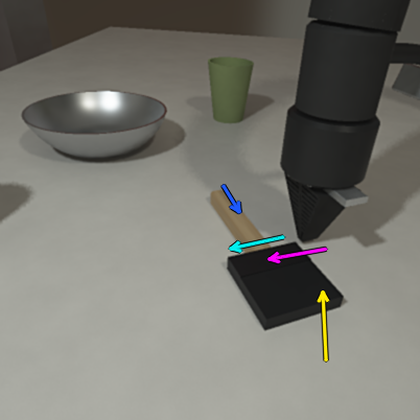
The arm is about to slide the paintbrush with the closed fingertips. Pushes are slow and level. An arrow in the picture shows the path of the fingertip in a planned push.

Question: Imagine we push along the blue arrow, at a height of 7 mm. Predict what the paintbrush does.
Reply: It slides along with almost no turn.
